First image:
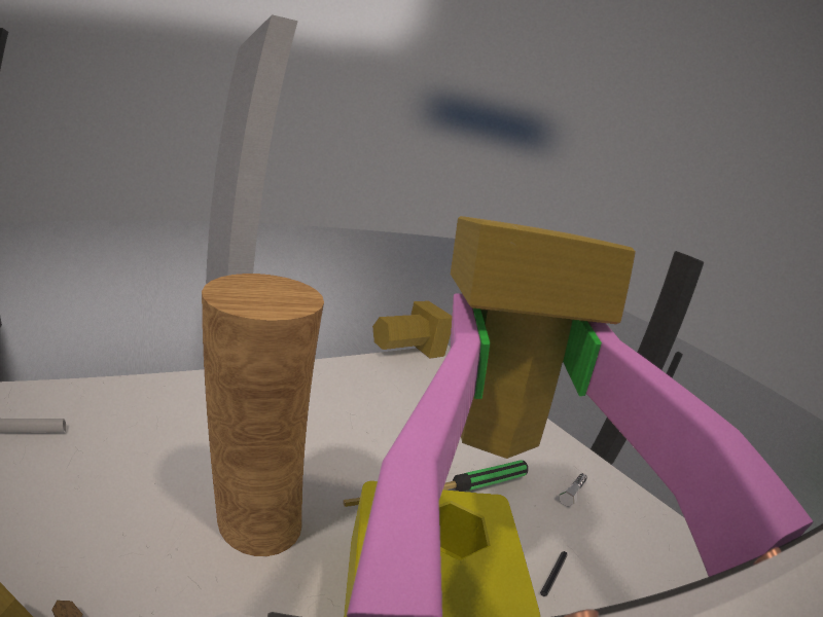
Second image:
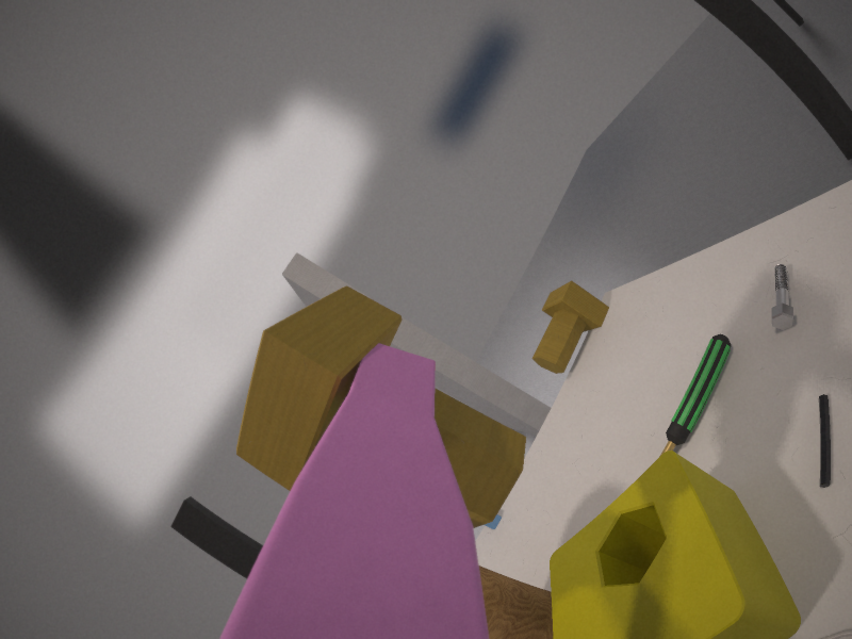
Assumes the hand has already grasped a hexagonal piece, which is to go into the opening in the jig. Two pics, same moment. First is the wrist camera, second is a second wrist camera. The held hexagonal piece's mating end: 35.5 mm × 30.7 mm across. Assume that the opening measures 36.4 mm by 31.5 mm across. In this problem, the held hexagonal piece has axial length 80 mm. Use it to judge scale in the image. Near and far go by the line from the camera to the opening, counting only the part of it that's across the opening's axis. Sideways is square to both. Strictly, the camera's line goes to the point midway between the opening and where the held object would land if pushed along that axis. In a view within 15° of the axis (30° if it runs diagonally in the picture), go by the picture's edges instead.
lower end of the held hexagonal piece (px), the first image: (497, 432)
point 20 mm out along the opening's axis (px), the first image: (467, 502)
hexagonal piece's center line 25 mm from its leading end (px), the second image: (432, 449)

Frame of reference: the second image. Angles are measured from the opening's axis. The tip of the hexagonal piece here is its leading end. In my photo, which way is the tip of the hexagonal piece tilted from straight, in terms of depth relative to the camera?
Toward the camera

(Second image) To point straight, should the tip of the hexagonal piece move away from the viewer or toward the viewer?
away
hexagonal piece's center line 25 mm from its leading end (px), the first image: (510, 376)
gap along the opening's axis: 61.9 mm
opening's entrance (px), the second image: (628, 545)

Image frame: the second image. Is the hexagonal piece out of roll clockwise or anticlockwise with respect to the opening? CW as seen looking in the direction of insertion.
clockwise
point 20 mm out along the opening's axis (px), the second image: (592, 529)
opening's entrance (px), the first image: (454, 528)
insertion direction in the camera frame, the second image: [0.85, 0.52, 0.03]
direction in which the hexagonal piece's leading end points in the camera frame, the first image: [-0.12, 0.96, 0.25]
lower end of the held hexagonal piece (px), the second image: (499, 483)
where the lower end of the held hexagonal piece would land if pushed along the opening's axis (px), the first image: (454, 528)
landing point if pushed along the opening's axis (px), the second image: (628, 545)

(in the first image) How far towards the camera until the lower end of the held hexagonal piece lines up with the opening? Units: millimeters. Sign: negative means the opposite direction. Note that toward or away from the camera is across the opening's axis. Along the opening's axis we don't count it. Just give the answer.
0.1
